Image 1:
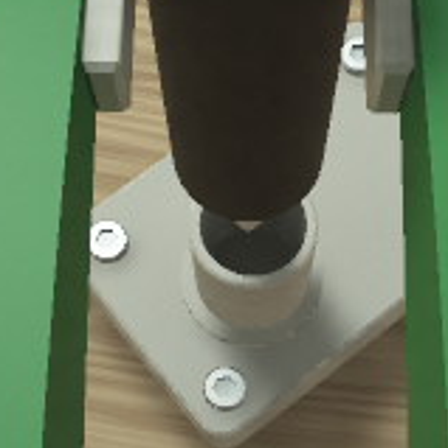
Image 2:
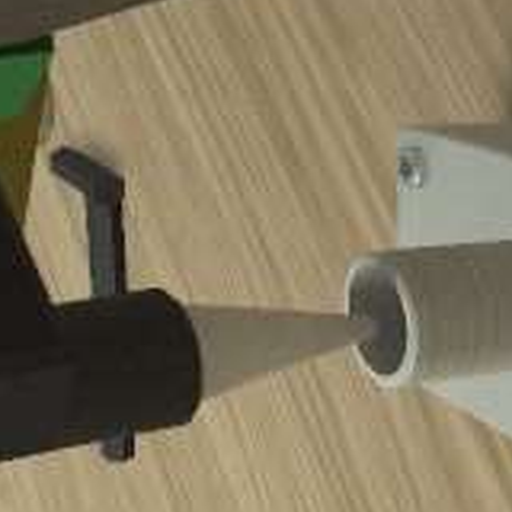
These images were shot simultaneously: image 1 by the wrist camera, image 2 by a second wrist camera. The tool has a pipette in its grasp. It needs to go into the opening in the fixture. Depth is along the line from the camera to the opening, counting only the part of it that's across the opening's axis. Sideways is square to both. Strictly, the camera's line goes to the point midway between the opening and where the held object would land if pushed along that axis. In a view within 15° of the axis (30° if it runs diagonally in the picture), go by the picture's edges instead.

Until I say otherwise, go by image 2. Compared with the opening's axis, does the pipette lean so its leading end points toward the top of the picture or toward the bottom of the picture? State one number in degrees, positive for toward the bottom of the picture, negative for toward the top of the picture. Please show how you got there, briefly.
Leading end at x=373, y=326
30 mm back along its center line: x=112, y=366
If it were straight, that would be at x=112, y=366
The difference has a component of 0.0 px toward the top of the picture
At about 9.77 px/mm, that's 0.0 / 9.77 = 0.0 mm
Its back end leans asin(0.0 / 30) = 0° that way
So: 0
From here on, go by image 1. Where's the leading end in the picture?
x=247, y=221
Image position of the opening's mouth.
x=253, y=224
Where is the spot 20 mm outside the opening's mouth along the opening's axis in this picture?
x=254, y=167
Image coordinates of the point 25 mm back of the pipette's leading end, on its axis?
x=248, y=146
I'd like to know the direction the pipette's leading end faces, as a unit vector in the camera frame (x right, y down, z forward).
[0.01, 0.50, 0.87]
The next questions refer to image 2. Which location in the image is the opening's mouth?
x=376, y=320
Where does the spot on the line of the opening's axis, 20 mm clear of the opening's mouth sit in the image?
x=208, y=344
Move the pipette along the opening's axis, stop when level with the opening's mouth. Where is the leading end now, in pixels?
x=378, y=325
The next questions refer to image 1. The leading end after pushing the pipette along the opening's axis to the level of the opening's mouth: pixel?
x=247, y=223
